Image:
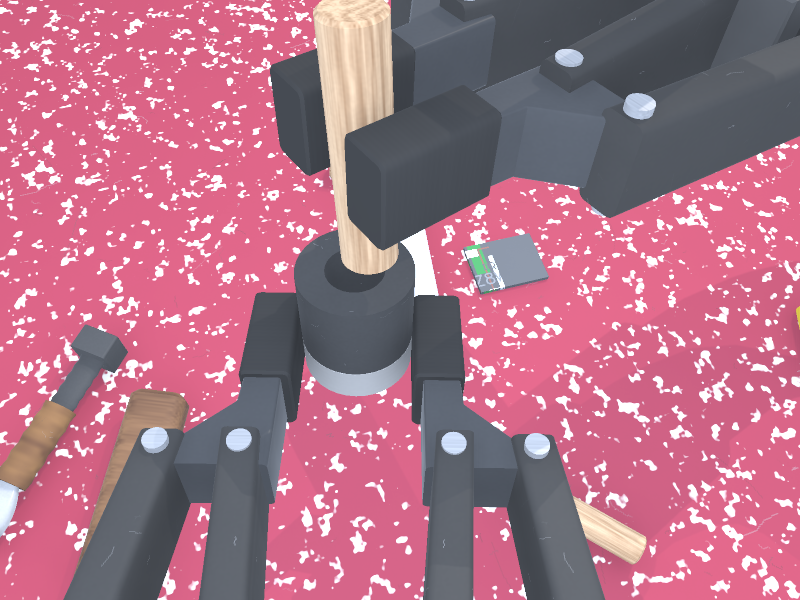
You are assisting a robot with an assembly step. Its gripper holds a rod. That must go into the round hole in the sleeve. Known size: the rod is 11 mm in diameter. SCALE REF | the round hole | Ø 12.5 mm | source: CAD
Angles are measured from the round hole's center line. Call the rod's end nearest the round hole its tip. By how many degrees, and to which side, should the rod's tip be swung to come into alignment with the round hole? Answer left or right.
2 degrees, left

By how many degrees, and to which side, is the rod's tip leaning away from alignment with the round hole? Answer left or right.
2 degrees, right

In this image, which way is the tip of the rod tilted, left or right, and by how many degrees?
Right, 2 degrees

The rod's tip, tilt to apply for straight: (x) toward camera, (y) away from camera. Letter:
y

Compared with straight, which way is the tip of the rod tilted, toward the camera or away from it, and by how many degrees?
Toward the camera, 2°

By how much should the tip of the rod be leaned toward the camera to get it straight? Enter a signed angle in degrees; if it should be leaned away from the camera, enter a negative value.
-2°

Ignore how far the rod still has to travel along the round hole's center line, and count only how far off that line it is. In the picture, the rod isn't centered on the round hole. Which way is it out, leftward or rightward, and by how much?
Rightward, 3.0 mm

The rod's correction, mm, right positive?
-3.0 mm

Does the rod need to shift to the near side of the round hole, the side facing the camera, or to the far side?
far

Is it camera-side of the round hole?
Yes.
